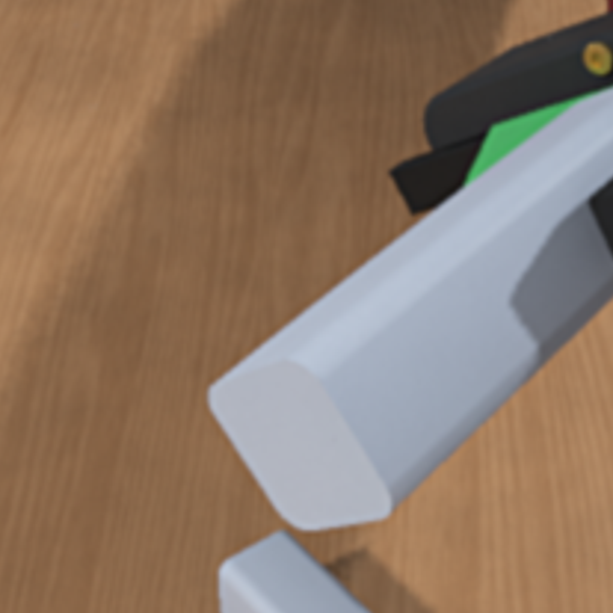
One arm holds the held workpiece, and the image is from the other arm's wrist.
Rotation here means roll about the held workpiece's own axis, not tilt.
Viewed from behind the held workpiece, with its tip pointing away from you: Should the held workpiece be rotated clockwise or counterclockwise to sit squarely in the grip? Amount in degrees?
4.6° counterclockwise

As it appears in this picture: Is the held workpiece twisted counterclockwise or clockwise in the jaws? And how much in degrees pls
4.6° counterclockwise
